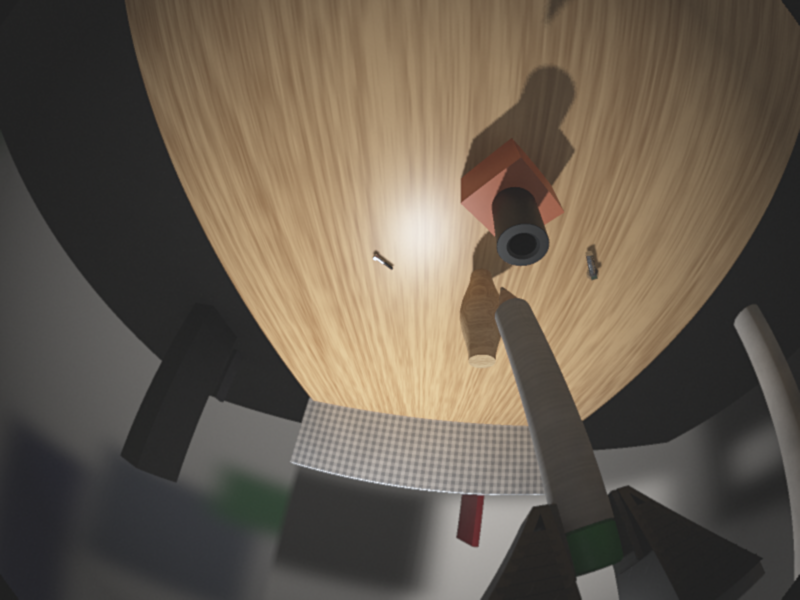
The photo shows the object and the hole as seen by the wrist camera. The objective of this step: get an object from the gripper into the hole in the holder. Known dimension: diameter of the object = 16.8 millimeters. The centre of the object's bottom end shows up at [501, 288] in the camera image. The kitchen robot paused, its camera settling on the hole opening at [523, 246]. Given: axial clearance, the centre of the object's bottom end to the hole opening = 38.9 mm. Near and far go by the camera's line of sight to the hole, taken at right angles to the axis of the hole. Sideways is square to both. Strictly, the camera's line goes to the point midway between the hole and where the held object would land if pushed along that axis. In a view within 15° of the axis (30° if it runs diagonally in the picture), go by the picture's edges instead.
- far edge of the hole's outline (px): [524, 257]
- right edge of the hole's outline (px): [537, 244]
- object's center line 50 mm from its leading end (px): [532, 361]
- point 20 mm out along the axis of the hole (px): [528, 269]
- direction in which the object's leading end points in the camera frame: [0.03, -0.57, 0.82]
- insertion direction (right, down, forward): [0.16, -0.75, 0.64]
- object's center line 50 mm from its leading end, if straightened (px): [506, 379]
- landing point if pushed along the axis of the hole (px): [496, 240]

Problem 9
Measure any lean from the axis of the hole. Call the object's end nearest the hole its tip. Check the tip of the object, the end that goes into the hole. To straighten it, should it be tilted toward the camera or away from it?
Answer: Toward the camera

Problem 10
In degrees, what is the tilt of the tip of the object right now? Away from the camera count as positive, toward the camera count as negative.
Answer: +11°

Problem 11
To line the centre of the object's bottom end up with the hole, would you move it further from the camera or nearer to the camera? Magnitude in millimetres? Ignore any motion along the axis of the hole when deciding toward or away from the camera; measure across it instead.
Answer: further, 7.9 mm

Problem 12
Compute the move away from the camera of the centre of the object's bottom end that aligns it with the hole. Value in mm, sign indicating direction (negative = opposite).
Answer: 7.9

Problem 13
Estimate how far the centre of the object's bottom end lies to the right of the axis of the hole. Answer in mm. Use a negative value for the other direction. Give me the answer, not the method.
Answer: -15.4
